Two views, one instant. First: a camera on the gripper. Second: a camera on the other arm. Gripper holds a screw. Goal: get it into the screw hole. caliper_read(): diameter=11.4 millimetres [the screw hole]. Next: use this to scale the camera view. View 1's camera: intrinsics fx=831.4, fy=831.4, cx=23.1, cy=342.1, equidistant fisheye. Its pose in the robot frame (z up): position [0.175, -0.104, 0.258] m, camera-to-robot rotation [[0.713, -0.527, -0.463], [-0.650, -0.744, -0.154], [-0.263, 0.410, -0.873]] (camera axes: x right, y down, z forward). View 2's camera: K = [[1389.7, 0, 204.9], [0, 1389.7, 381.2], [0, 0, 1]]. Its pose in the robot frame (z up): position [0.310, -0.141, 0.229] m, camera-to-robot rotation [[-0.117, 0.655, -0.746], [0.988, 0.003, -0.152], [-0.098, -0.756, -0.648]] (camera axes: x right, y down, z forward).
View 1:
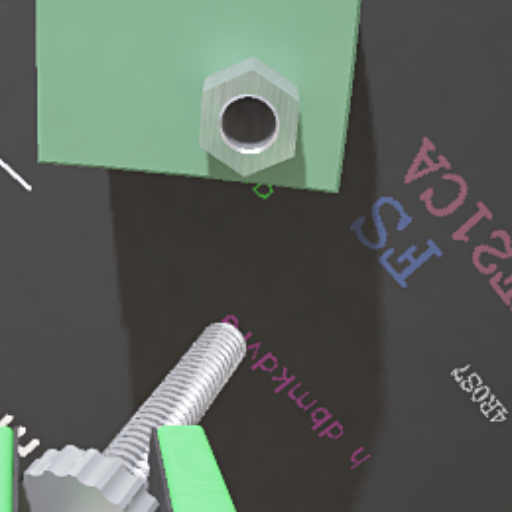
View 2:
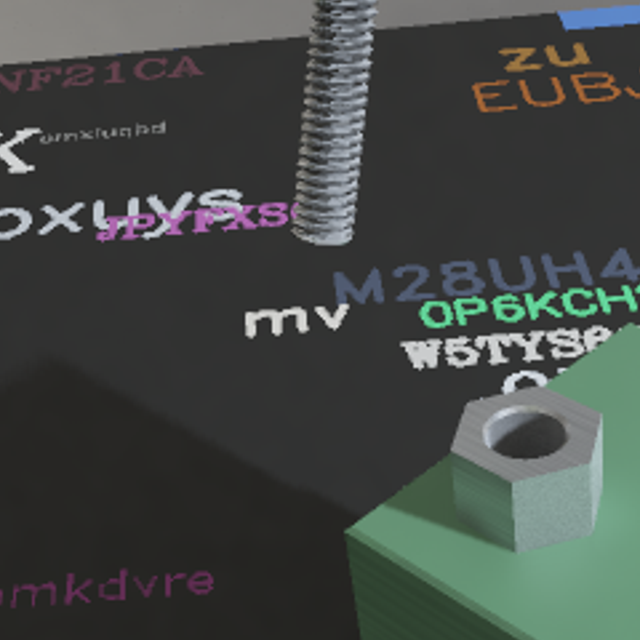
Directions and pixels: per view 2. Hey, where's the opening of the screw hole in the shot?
[526, 431]

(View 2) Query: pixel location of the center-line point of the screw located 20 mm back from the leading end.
[334, 112]

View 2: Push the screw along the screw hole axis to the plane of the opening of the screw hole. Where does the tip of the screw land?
[336, 337]

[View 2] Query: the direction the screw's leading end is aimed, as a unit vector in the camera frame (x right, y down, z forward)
[-0.06, 0.91, 0.42]

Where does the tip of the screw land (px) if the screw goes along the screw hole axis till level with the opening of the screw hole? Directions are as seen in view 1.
[229, 298]

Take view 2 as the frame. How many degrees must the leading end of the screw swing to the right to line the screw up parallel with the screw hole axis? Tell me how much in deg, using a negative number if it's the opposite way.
12

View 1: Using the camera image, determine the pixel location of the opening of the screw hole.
[248, 124]

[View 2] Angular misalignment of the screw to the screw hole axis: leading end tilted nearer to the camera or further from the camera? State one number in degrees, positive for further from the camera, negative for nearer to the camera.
-12

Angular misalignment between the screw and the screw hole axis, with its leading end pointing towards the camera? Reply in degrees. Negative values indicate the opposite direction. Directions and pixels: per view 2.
12

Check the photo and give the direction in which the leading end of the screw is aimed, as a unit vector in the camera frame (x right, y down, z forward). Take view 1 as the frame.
[0.53, -0.45, 0.72]

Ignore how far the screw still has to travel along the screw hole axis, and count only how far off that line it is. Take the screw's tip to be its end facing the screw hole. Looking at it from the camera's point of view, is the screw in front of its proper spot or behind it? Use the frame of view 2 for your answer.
behind

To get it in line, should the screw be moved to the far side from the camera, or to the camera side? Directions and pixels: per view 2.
To the camera side, 30 mm.

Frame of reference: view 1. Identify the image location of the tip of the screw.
[224, 343]

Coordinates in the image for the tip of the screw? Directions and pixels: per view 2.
[322, 236]

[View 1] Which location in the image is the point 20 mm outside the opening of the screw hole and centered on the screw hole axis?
[246, 154]

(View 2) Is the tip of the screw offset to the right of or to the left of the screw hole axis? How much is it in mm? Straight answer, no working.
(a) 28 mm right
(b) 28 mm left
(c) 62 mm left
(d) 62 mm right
b

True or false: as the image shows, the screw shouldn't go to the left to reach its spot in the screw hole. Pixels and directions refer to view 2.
True

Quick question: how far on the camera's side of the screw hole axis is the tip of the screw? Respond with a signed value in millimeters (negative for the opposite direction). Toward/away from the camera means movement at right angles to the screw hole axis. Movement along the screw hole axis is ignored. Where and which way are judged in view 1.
-41

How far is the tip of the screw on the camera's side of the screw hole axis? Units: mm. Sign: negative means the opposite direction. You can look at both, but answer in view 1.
-41
